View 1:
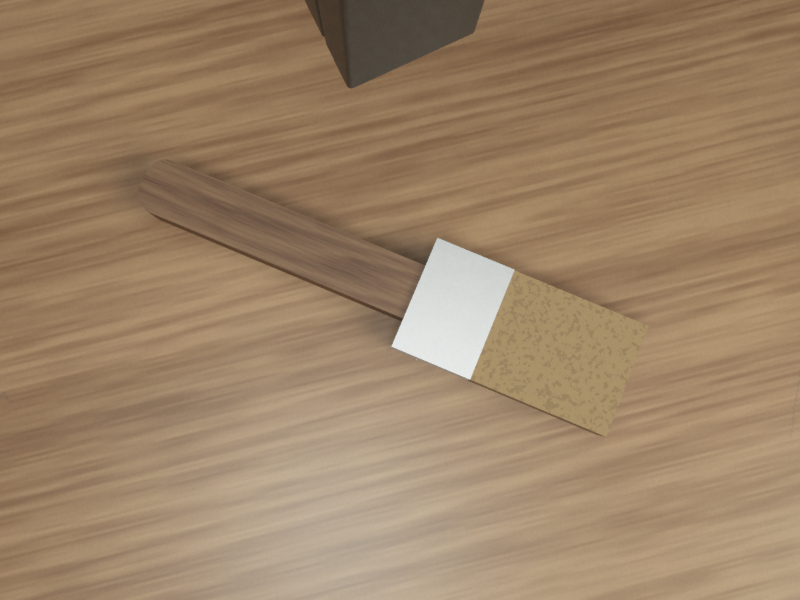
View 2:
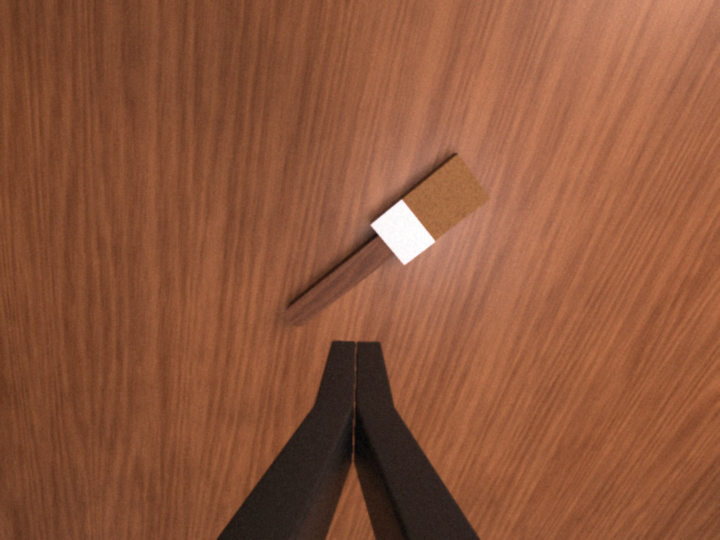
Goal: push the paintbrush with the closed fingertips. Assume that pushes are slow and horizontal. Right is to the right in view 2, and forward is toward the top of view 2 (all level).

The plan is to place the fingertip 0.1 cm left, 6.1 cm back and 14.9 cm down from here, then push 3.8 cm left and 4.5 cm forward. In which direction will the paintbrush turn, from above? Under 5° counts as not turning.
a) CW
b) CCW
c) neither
a
